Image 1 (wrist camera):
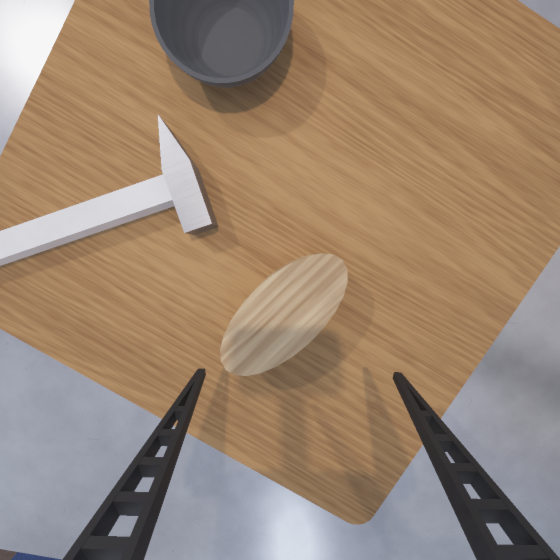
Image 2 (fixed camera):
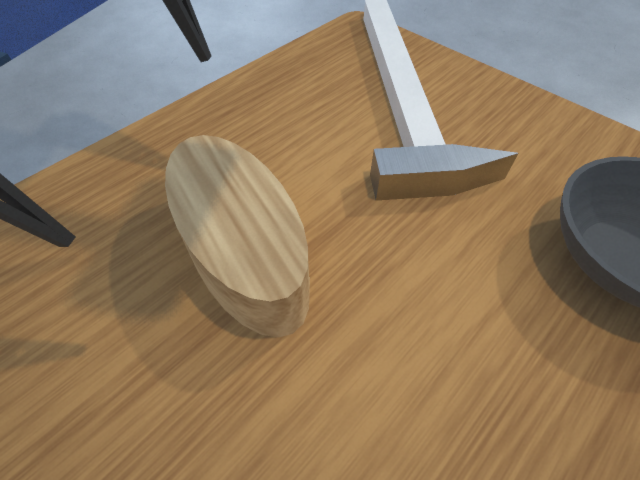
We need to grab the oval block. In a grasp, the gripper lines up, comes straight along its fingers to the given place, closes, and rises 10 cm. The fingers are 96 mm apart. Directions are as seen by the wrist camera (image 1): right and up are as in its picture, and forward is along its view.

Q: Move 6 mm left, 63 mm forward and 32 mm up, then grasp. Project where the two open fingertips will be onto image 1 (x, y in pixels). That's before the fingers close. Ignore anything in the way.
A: (220, 300) and (348, 302)

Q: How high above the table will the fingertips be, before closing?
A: 15 mm

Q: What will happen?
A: It's held firmly, and lifts cleanly.
